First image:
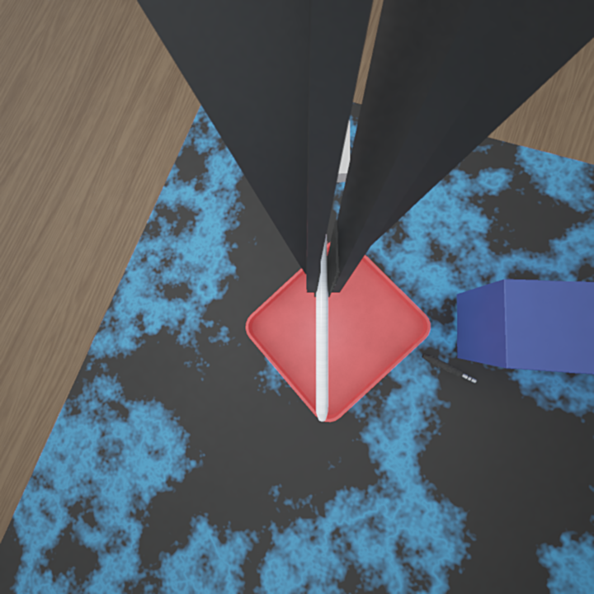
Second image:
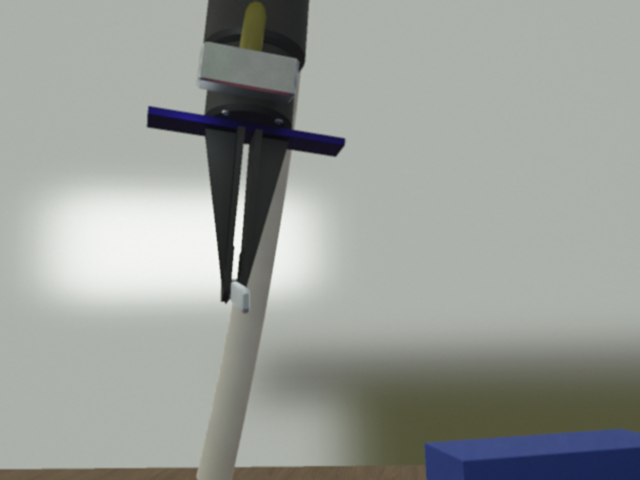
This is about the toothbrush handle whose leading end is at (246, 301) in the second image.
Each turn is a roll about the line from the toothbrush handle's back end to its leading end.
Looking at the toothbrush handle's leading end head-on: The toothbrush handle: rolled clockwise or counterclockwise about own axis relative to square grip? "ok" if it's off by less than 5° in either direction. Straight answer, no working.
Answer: counterclockwise

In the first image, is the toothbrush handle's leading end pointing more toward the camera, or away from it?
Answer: away

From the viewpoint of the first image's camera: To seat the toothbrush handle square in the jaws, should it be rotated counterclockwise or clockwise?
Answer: counterclockwise
